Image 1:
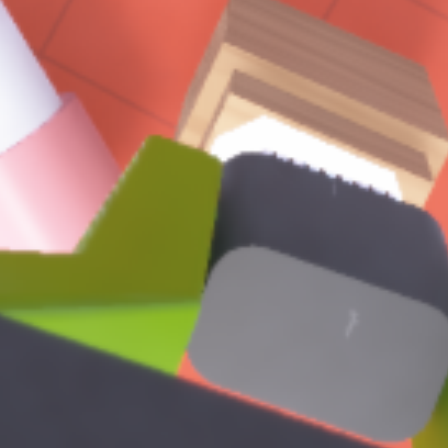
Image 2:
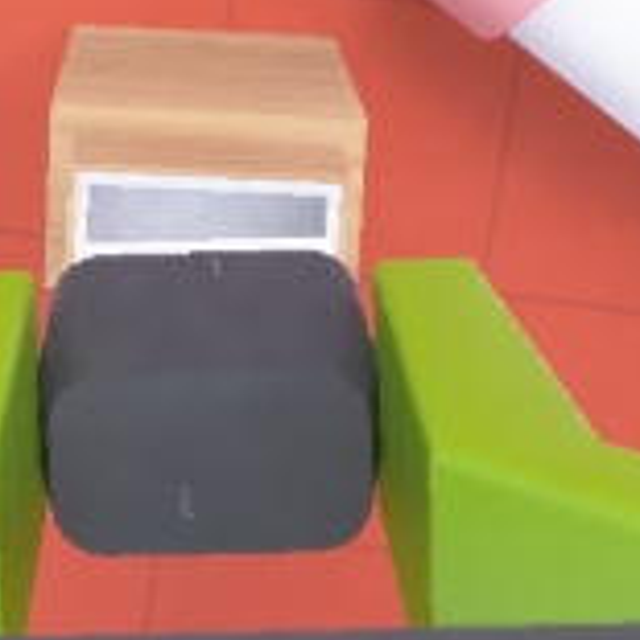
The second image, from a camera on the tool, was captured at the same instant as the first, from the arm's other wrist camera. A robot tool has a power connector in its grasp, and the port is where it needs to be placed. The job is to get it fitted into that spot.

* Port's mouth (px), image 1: [307, 190]
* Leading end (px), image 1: [315, 209]
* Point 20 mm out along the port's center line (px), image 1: [309, 272]
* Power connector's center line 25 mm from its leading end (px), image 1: [320, 329]
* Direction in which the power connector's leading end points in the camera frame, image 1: [0.03, -0.14, 0.99]
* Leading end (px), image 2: [204, 291]
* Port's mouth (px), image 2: [205, 240]
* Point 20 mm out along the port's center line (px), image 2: [209, 340]
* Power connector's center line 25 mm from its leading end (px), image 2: [209, 443]
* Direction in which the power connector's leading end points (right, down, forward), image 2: [0.03, -0.14, 0.99]
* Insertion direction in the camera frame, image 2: [0.03, -0.14, 0.99]
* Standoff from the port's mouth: 7.9 mm
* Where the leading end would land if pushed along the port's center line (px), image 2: [202, 255]
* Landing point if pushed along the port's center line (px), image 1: [314, 180]
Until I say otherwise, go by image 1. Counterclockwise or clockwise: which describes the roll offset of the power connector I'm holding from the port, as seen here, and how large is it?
Counterclockwise, 4.7°.
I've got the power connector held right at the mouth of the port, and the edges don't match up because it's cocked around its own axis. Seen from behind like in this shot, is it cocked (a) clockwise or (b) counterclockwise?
b
